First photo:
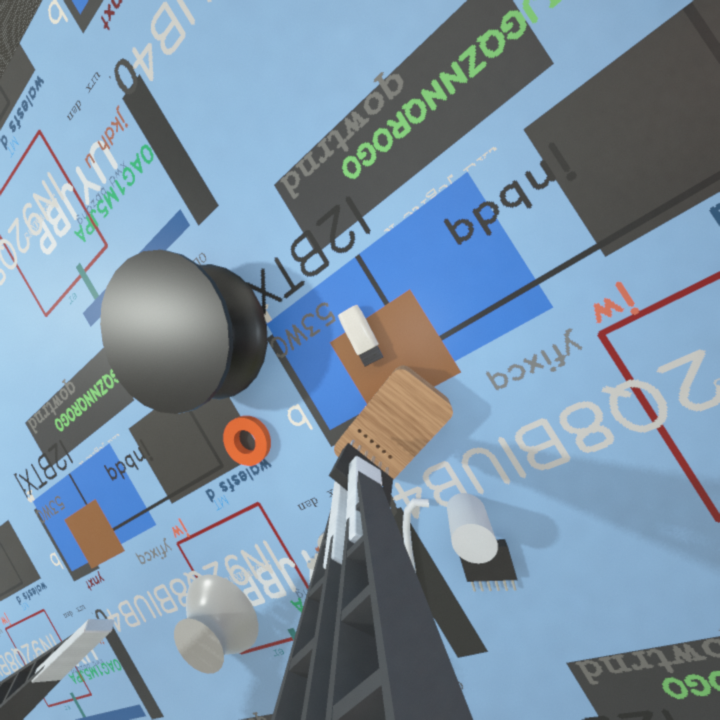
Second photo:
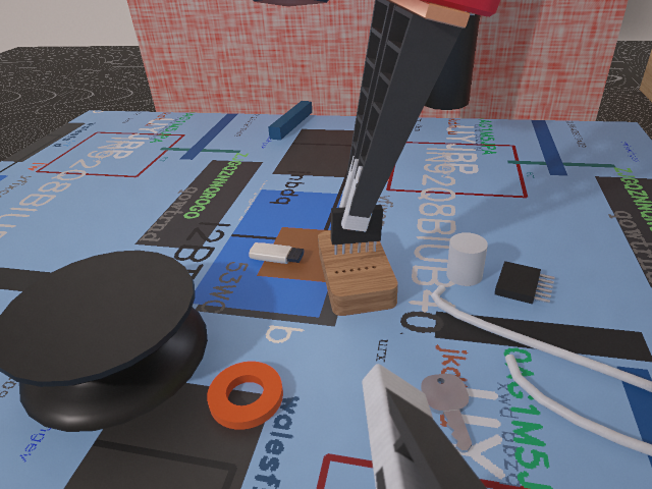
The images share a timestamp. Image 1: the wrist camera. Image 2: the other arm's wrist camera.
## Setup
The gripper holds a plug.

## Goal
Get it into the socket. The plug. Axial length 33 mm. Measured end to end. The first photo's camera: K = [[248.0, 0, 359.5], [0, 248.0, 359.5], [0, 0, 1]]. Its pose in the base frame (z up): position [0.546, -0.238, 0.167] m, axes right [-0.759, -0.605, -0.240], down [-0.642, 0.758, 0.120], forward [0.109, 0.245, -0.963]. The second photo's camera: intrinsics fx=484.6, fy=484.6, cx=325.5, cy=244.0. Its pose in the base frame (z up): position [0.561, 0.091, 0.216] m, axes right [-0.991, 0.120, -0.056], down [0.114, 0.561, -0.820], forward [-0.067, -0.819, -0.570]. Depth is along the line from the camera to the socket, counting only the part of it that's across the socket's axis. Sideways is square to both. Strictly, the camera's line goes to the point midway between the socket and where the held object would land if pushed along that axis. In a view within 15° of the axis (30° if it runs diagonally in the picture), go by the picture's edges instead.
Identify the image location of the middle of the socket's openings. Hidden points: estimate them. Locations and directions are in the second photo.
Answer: [355, 269]

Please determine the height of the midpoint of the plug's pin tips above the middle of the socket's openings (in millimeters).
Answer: 14

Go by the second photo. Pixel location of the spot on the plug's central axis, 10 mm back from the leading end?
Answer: [355, 239]

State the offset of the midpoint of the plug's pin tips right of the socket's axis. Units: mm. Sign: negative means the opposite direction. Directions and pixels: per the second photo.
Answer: 0

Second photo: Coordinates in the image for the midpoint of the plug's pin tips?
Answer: [355, 252]

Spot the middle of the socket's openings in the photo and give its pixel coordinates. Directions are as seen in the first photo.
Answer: [374, 444]

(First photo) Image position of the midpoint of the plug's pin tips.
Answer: [370, 454]

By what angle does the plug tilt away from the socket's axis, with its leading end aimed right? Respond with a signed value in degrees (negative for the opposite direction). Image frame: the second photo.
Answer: -3

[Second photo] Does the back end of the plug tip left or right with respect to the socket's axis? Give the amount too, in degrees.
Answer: 3 degrees right

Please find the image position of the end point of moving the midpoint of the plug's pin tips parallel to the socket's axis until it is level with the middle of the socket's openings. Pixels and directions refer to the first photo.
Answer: [374, 444]

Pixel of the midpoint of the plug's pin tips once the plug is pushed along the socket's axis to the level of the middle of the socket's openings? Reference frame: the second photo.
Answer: [355, 269]

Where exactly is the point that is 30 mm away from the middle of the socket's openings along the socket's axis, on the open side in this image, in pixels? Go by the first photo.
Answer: [364, 469]

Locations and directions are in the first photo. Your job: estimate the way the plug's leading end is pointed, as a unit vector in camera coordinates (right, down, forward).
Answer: [0.21, -0.17, 0.96]

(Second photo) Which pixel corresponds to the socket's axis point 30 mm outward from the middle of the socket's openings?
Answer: [354, 231]
